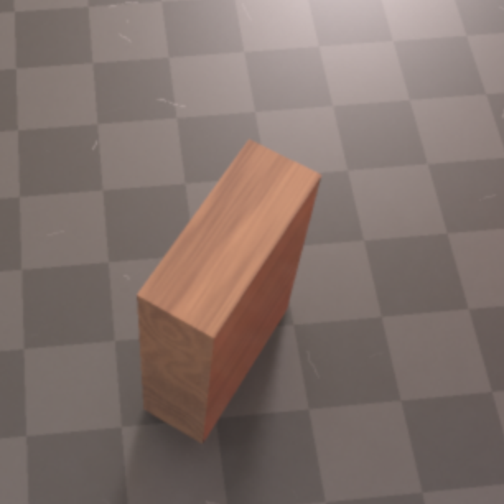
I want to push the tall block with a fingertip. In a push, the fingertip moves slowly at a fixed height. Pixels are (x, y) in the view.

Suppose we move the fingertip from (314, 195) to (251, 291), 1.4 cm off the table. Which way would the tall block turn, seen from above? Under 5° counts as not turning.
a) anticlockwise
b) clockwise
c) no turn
c
